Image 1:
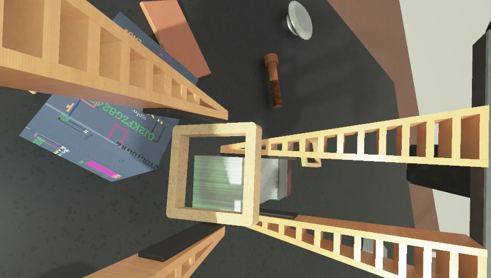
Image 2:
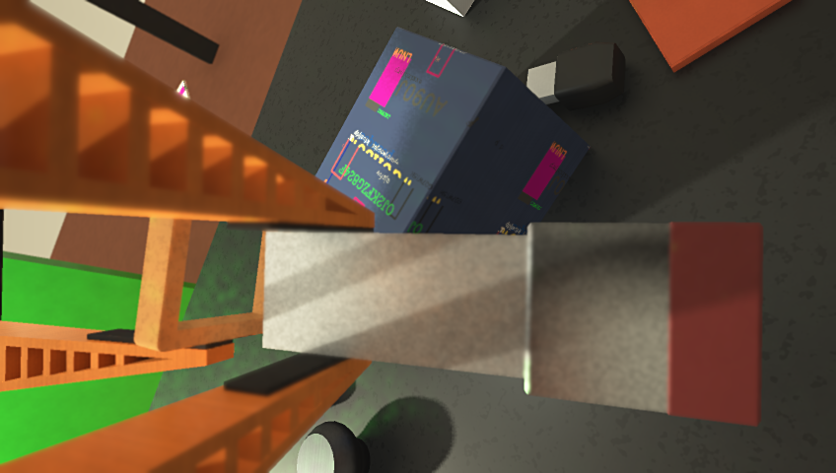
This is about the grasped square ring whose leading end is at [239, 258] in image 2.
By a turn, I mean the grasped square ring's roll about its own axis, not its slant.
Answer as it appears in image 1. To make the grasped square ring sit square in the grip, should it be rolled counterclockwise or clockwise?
clockwise

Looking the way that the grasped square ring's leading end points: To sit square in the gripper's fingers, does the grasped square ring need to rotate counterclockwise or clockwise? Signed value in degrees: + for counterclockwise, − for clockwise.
-2

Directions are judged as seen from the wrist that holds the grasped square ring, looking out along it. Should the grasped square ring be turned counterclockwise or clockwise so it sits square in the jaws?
clockwise

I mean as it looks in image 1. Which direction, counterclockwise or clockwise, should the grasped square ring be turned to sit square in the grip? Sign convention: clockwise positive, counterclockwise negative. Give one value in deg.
2
